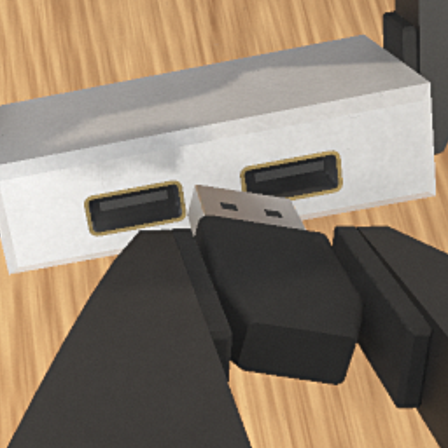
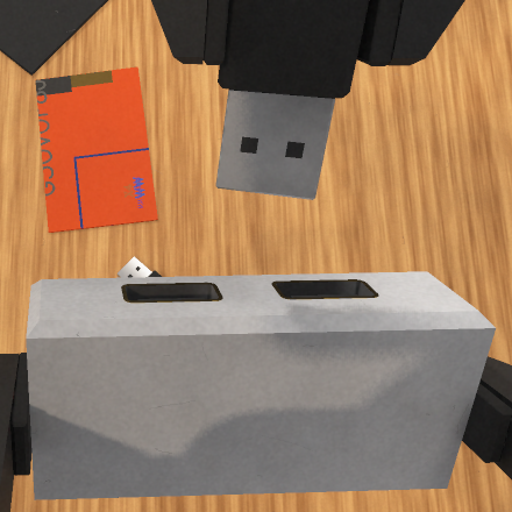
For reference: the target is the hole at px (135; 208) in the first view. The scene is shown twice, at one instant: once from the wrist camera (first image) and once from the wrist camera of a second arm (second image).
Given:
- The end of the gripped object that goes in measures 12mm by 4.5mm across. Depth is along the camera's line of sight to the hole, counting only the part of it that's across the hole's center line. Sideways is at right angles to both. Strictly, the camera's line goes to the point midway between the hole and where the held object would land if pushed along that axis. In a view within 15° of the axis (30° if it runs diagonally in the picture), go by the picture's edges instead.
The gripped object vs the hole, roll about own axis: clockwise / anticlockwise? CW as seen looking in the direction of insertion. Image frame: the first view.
clockwise
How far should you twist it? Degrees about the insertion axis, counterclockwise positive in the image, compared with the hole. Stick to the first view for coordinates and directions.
+20
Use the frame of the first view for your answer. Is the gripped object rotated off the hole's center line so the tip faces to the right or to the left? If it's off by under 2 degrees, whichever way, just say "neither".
right
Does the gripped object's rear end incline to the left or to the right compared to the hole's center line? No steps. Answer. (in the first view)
left
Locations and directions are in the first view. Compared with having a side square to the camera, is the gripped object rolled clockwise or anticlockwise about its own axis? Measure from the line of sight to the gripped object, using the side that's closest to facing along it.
clockwise
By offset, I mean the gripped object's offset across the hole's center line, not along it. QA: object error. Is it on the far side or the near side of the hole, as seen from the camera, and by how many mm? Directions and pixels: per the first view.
Near side, 3 mm
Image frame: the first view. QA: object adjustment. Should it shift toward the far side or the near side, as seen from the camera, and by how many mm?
Far side, 3 mm
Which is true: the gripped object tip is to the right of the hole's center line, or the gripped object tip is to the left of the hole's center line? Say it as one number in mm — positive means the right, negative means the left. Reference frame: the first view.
13
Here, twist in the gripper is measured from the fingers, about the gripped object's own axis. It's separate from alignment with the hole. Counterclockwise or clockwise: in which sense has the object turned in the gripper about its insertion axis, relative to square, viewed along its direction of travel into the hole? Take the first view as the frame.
Clockwise
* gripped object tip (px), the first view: x=238, y=207
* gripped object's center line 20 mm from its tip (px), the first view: x=269, y=286
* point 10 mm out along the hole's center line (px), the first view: x=144, y=239
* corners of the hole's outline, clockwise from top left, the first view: x=87, y=200, x=177, y=183, x=182, y=216, x=93, y=233
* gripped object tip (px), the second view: x=265, y=190
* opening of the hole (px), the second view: x=324, y=289
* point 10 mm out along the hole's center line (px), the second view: x=335, y=222
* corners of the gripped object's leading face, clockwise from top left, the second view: x=219, y=180, x=315, y=191, x=315, y=200, x=214, y=188
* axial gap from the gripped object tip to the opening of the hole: 16 mm
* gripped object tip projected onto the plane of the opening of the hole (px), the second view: x=251, y=306
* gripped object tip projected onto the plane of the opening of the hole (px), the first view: x=213, y=160
